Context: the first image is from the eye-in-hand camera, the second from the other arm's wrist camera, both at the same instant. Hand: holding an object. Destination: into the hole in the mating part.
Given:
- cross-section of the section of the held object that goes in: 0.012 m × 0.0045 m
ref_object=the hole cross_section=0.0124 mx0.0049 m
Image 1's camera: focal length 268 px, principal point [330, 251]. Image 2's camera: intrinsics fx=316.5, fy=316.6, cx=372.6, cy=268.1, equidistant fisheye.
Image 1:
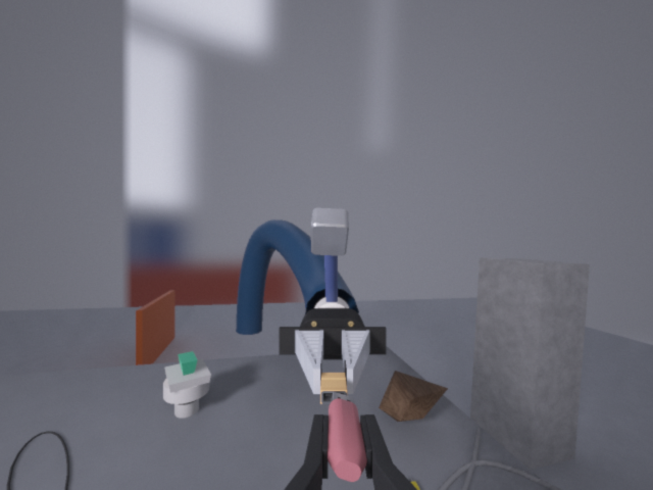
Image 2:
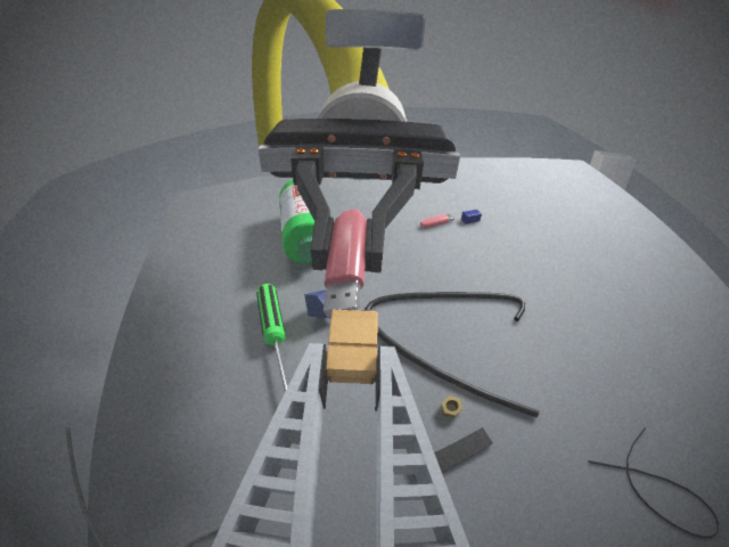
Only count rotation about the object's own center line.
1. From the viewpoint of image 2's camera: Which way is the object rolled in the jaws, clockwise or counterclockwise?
counterclockwise
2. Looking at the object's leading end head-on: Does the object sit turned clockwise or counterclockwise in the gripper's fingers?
counterclockwise
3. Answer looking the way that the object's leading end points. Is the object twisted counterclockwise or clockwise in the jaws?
clockwise
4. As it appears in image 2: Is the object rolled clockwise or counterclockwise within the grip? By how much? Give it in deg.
counterclockwise, 17°
